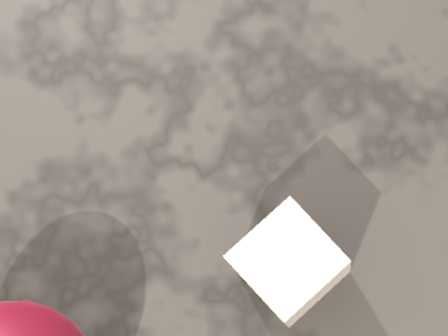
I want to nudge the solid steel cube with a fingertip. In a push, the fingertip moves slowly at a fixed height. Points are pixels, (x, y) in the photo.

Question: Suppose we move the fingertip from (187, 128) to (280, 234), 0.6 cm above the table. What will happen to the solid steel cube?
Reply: It slides, and turns clockwise by about 15° (seen from above).
